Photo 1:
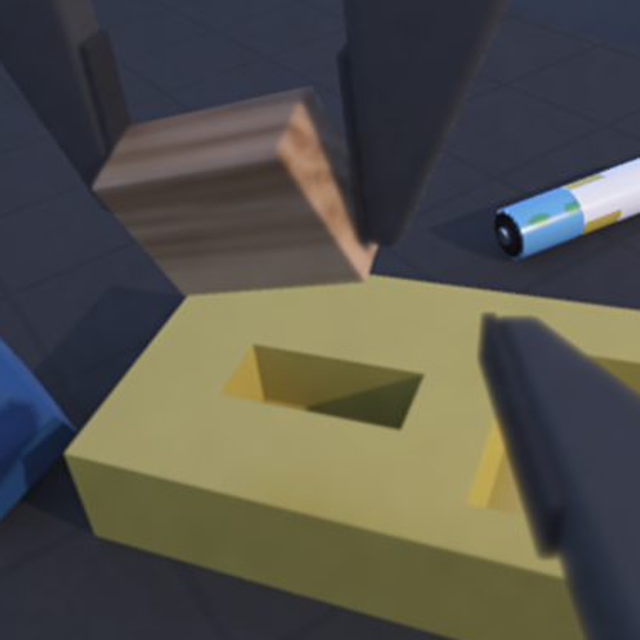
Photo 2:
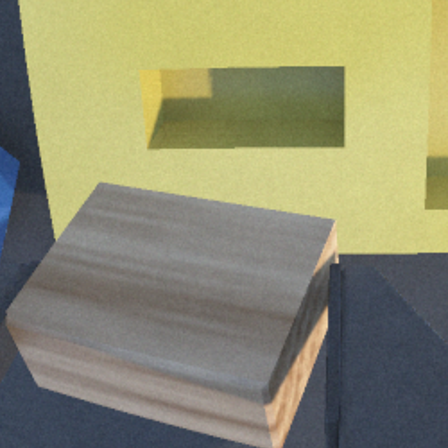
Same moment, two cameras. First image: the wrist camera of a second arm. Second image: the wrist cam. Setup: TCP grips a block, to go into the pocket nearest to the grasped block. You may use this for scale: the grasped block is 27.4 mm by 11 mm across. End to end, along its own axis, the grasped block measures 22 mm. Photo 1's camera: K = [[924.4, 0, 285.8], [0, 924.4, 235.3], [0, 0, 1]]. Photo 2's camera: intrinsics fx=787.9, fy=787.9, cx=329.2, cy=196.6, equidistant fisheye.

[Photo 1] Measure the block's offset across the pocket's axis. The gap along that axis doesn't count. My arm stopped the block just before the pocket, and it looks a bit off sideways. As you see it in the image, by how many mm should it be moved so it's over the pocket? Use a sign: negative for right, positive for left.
-2.2 mm

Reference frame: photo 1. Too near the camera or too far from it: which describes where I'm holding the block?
Too near the camera.

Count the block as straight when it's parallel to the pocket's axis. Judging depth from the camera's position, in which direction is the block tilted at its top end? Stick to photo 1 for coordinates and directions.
Toward the camera's position

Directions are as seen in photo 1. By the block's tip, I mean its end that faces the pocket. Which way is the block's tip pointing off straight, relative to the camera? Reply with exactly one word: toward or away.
away

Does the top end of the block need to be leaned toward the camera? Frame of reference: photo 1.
No

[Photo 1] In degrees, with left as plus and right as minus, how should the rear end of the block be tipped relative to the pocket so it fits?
-21°

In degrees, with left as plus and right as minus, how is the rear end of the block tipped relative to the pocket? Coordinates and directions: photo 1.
+21°

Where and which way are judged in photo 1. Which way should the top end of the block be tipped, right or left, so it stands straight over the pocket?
It should be tipped right.
